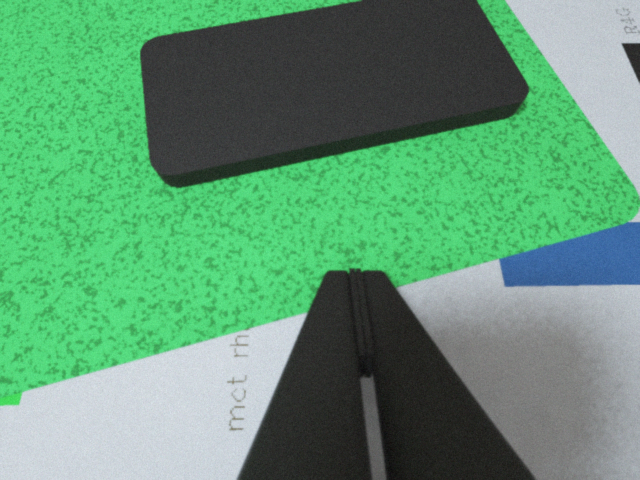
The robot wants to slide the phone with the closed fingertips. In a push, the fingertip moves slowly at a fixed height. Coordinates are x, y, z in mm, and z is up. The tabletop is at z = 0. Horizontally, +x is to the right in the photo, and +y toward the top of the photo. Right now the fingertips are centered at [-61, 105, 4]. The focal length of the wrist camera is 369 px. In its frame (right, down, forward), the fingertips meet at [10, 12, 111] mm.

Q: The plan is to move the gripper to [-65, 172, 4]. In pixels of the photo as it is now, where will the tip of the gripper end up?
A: [336, 103]

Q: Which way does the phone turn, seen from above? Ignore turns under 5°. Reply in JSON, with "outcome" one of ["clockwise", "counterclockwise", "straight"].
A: {"outcome": "straight"}

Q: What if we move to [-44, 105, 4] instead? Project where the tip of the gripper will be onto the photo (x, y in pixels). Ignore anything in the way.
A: [410, 279]
